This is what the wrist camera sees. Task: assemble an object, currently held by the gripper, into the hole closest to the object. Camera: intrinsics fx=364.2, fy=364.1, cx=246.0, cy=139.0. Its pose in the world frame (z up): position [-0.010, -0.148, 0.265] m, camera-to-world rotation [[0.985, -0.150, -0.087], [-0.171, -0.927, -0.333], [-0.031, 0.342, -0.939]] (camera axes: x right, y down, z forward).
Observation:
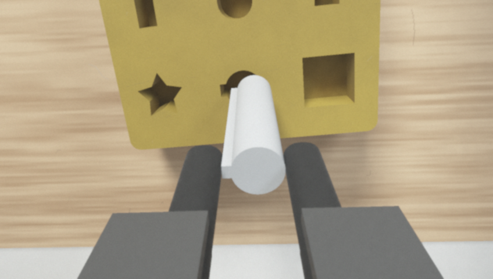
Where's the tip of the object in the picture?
(254, 91)

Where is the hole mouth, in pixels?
(243, 88)

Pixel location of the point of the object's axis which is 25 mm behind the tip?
(254, 109)

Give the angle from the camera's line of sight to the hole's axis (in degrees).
12

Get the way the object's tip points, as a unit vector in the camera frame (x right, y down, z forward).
[0.00, -0.43, 0.90]

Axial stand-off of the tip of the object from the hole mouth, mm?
Can't tell exactly from nearly end-on: about 0 to 17 mm. A look from the side would settle it.

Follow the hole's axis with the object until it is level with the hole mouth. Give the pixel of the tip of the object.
(254, 87)

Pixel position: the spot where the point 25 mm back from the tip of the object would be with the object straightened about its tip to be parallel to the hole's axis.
(253, 104)

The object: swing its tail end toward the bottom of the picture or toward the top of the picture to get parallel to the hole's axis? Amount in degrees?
6° up

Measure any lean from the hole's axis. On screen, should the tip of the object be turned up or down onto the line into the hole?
down

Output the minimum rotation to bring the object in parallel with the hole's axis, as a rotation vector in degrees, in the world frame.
[-6, -1, 0]

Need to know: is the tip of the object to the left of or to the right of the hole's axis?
Right

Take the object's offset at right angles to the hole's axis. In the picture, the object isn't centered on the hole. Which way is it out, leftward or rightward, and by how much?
Rightward, 5.7 mm

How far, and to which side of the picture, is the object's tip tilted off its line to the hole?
2° to the left

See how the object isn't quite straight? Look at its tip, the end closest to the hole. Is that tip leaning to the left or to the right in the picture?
Left

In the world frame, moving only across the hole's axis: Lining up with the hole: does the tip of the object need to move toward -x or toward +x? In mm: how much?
5.7 mm -x

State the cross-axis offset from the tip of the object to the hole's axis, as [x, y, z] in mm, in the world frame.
[-5.7, 0.4, 0.0]

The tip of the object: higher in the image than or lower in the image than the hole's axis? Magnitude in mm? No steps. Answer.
0.6 mm higher

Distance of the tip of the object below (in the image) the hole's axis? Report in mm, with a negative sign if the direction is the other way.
-0.6
